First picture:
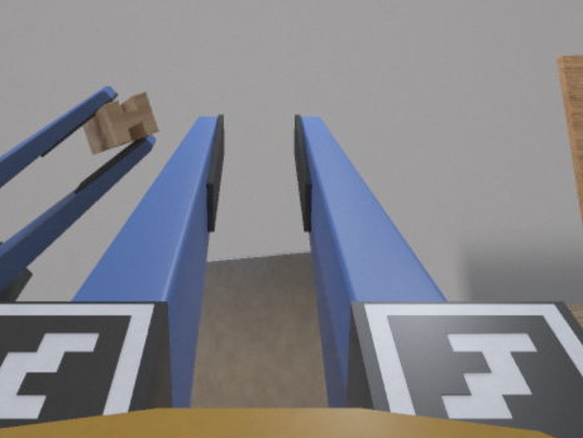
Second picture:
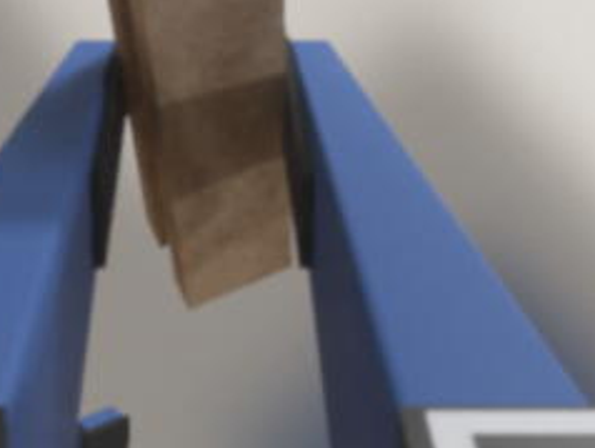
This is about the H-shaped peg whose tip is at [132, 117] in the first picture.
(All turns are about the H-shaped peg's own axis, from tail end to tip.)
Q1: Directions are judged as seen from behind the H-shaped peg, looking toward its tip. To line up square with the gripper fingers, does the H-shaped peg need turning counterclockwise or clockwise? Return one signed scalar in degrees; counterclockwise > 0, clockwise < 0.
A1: -23
